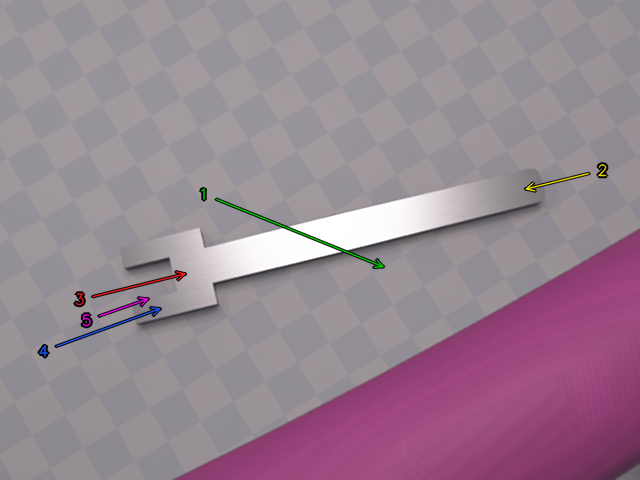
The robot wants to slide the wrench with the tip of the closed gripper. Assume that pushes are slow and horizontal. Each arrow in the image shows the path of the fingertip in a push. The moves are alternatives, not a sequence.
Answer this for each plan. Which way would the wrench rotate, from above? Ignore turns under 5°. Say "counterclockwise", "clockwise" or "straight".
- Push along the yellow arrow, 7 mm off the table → straight
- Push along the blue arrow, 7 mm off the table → straight
